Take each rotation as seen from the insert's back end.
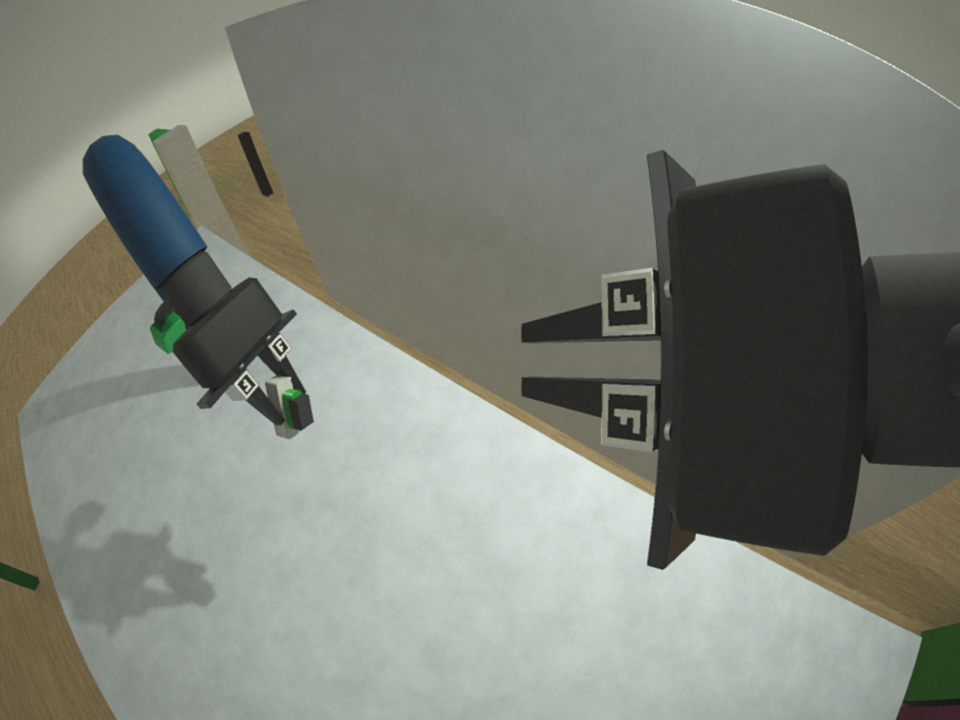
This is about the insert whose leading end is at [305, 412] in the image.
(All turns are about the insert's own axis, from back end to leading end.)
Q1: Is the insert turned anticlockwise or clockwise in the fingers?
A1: Anticlockwise
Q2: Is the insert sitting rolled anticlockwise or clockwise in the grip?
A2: Anticlockwise
